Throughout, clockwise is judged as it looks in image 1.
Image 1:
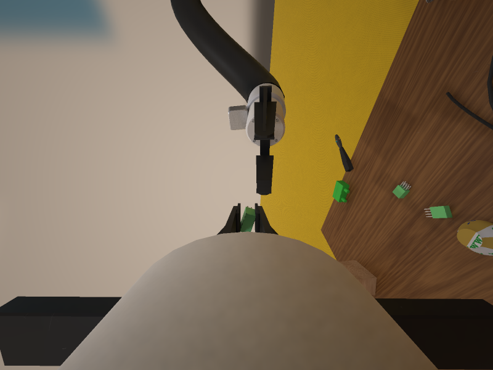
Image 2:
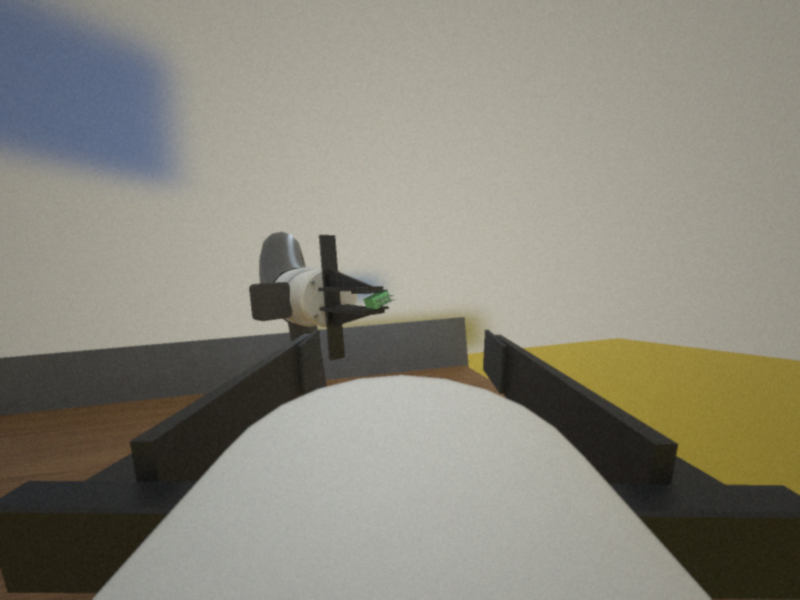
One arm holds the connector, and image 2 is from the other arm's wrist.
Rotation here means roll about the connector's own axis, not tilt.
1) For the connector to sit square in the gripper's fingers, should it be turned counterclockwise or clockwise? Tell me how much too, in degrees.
counterclockwise, 18°
